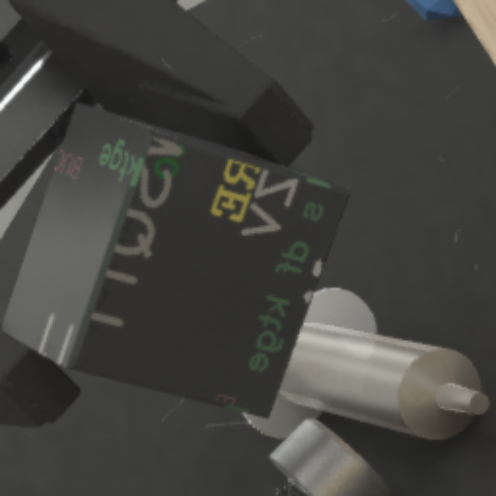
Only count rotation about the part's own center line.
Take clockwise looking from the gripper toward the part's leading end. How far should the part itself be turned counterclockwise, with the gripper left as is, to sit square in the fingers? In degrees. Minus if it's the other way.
+27
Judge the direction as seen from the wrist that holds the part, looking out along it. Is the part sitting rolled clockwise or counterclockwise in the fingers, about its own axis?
clockwise
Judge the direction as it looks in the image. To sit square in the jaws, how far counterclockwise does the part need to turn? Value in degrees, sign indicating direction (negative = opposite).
-27
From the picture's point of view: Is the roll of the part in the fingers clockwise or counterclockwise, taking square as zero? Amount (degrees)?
counterclockwise, 27°
